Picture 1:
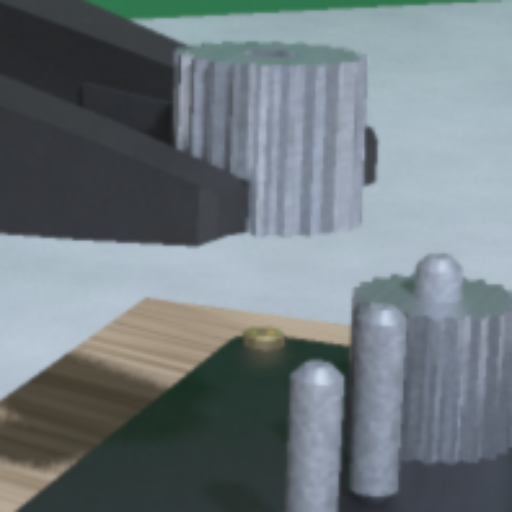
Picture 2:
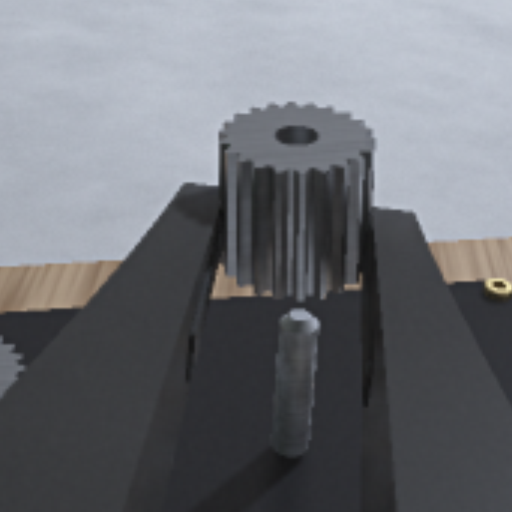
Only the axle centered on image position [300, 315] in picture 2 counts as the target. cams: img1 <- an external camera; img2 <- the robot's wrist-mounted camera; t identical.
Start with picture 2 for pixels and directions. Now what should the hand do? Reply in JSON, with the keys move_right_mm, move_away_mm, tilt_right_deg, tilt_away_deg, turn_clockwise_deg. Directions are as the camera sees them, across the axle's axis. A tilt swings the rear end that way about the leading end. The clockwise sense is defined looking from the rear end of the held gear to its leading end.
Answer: {"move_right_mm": 1.6, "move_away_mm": 9.7, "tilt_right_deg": 3, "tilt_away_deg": 3, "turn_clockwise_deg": 0}
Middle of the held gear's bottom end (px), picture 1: (265, 219)
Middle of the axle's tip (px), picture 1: (318, 364)
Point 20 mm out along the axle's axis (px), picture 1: (325, 204)
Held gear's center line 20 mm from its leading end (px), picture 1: (271, 56)
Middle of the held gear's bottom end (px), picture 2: (294, 256)
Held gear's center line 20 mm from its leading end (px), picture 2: (296, 137)
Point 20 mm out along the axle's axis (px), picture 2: (308, 204)
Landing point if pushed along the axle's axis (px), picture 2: (287, 348)
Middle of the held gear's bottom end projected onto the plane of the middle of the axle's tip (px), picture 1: (259, 345)
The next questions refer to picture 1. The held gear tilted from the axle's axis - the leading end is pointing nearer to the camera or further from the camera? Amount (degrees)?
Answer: Nearer, 4°
